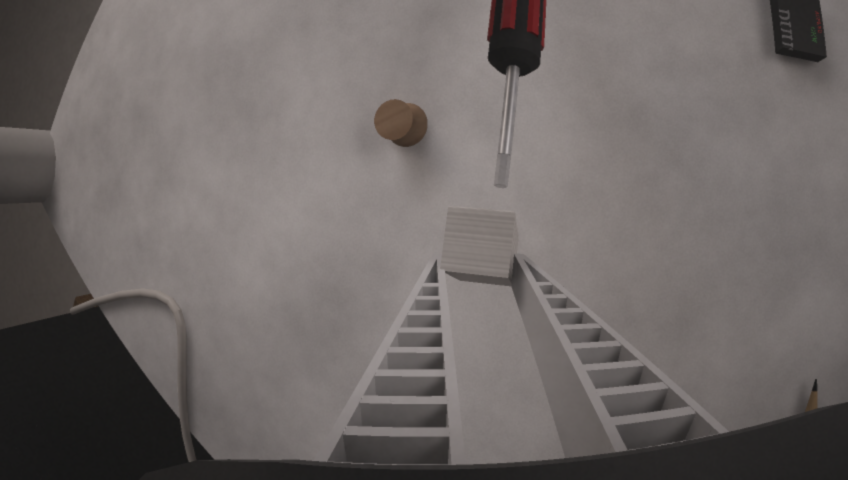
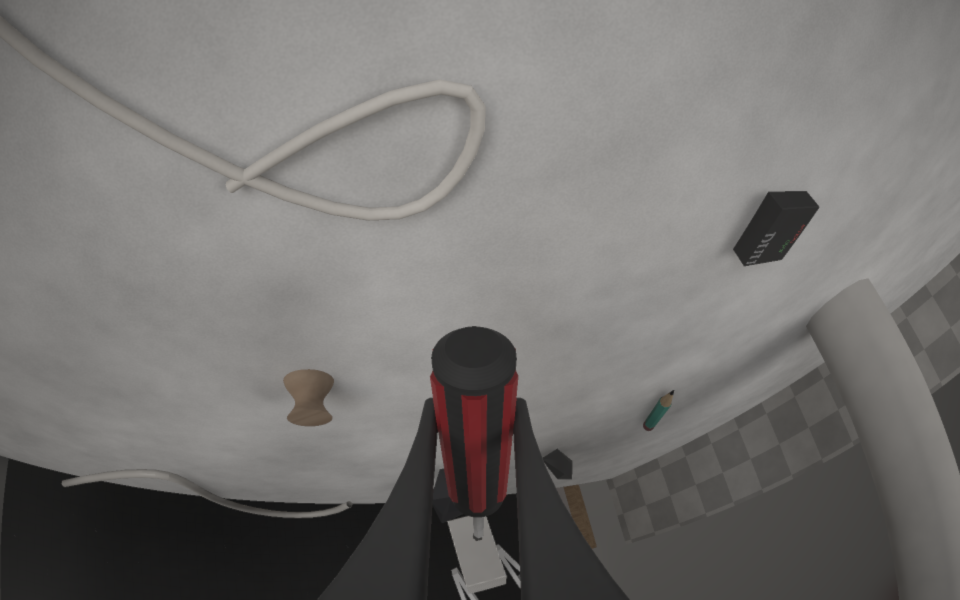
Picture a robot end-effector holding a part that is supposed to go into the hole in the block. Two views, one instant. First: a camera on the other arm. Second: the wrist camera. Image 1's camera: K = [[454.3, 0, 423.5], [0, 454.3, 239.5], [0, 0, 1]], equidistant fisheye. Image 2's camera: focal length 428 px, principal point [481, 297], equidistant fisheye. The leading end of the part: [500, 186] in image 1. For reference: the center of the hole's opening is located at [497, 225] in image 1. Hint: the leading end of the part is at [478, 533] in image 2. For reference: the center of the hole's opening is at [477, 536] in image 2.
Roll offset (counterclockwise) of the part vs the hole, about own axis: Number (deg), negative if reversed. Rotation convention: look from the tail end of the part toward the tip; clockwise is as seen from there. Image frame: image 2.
7

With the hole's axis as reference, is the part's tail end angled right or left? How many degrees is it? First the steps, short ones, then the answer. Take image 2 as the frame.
Tip at [478, 533]
50 mm back along its center line: [477, 486]
If it were straight, that would be at [473, 484]
The difference has a component of 3.8 px right
At about 3.13 px/mm, that's 3.8 / 3.13 = 1.2 mm
Its tail end leans asin(1.2 / 50) = 1° that way, so its tip points left
Answer: right, 1 degree

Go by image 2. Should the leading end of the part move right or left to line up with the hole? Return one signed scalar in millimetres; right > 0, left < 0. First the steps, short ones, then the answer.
Tip at [478, 533], hole at [477, 536]
Gap along the axis ≈ 11.4 mm
Pushed straight in, it lands at [479, 541]
Its miss has a component of 1.3 px right
Scale that way ≈ 2.27 px/mm
Offset = 1.3 / 2.27 = 0.6 mm
Answer: -0.6

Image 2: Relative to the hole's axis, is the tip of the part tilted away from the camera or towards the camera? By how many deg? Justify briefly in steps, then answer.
If it were straight, the part would be seen about 19° from end-on
It's seen about 18° from end-on
Its tail end leans 19 - 18 = 1° towards the camera, so its tip points away from the camera
Answer: away, 1 degree

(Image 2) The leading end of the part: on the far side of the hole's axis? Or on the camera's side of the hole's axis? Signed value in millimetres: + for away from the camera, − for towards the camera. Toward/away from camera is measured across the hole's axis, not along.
-2.9

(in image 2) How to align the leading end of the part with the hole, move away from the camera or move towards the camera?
away

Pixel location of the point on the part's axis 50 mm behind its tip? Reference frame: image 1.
[515, 45]

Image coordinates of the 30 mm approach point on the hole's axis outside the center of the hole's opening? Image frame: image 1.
[506, 133]

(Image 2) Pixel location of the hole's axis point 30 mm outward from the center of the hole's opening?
[474, 512]

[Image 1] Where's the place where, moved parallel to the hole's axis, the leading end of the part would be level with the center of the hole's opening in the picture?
[496, 223]
